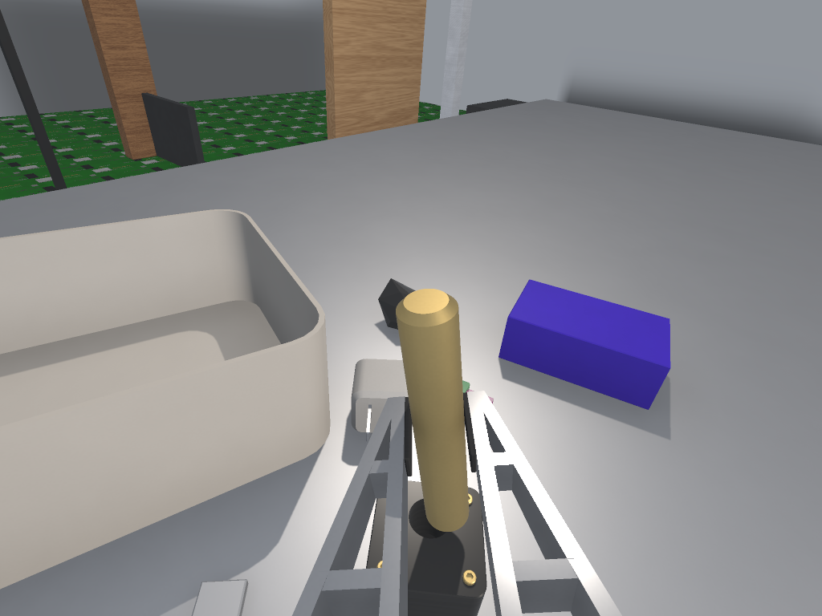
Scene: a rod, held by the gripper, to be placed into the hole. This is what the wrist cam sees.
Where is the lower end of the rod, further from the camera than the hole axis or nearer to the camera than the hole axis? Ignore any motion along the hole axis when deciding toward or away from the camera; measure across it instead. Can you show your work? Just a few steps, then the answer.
Tip at (447, 514), hole at (429, 517)
Gap along the axis ≈ 7.6 mm
Pushed straight in, it lands at (445, 526)
Its miss has a component of 5.1 px nearer to the camera
Scale that way ≈ 2.75 px/mm
Offset = 5.1 / 2.75 = 1.9 mm
Answer: nearer
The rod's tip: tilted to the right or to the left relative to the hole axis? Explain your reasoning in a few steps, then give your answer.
Tip at (447, 514)
50 mm back along its center line: (437, 409)
If it were straight, that would be at (469, 408)
The difference has a component of 31.2 px to the left
At about 3.77 px/mm, that's 31.2 / 3.77 = 8.3 mm
Its upper end leans asin(8.3 / 50) = 10° that way, so its tip points to the right
Answer: right
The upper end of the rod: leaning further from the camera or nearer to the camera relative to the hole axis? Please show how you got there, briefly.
Tip at (447, 514)
50 mm back along its center line: (437, 409)
If it were straight, that would be at (469, 408)
The difference has a component of 5.9 px nearer to the camera
At about 2.73 px/mm, that's 5.9 / 2.73 = 2.2 mm
Its upper end leans asin(2.2 / 50) = 3° that way, so its tip points further from the camera
Answer: nearer
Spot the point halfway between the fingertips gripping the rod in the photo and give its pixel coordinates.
(436, 403)
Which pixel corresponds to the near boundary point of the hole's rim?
(425, 537)
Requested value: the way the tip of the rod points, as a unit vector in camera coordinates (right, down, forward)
[0.10, 0.82, 0.56]
